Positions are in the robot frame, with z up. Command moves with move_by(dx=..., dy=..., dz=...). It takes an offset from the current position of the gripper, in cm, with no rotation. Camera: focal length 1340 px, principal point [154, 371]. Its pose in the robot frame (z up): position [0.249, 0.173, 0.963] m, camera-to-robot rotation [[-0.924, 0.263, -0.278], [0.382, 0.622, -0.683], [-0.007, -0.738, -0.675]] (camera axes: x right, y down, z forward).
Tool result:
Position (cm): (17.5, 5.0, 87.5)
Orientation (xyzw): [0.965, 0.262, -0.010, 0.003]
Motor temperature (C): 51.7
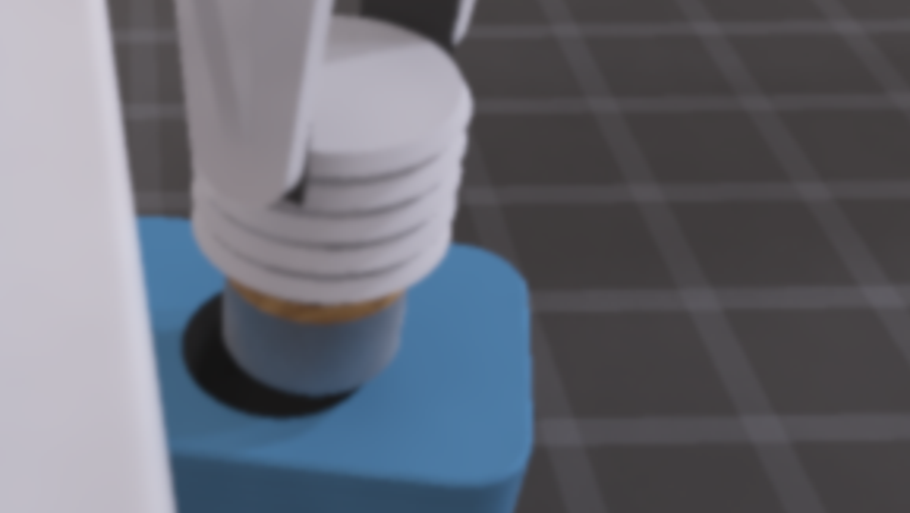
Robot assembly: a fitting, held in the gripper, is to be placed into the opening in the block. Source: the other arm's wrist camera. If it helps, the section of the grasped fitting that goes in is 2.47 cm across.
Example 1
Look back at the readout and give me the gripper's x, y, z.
(17.5, 5.0, 87.5)
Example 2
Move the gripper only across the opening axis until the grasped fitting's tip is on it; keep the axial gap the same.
move_by(dx=0.3, dy=-0.5, dz=0.0)
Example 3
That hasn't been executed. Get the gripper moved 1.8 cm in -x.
move_by(dx=-1.8, dy=0.0, dz=0.0)
